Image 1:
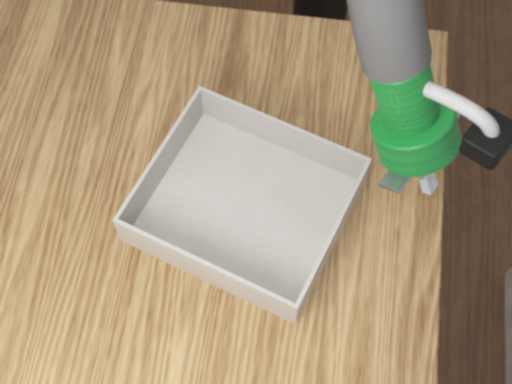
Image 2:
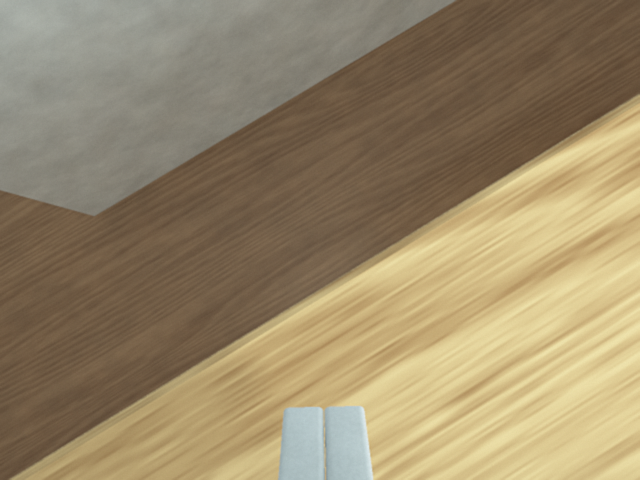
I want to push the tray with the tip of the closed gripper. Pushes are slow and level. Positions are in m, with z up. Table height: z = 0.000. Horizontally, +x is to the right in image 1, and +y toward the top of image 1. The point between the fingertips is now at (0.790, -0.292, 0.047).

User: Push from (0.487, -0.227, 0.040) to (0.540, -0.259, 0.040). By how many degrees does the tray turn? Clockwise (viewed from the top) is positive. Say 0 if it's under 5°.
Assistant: 0
